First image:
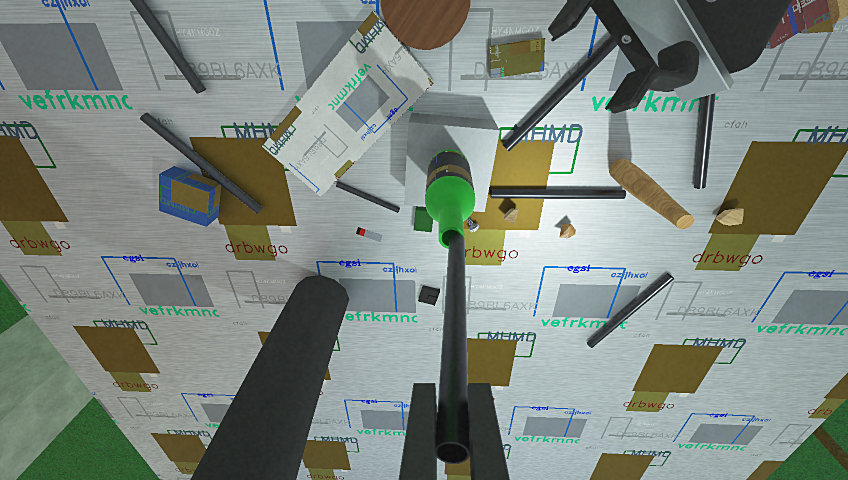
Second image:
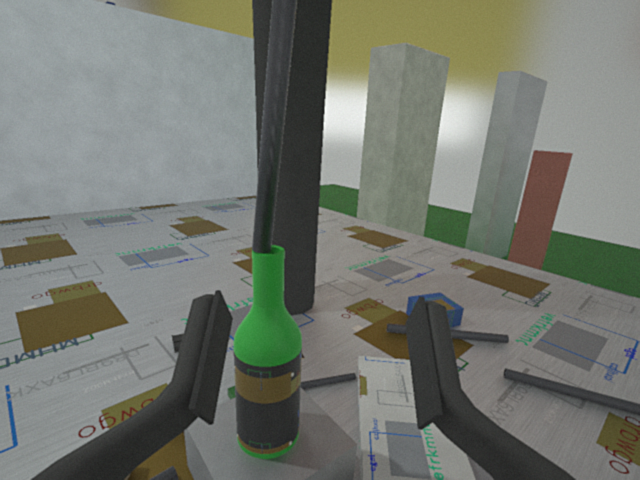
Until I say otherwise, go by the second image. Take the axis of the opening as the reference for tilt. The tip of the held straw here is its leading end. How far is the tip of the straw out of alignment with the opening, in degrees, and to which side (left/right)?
5 degrees, left

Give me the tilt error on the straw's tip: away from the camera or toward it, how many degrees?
Away from the camera, 3°

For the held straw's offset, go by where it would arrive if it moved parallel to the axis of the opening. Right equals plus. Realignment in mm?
4 mm

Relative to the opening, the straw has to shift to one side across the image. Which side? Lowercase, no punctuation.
right
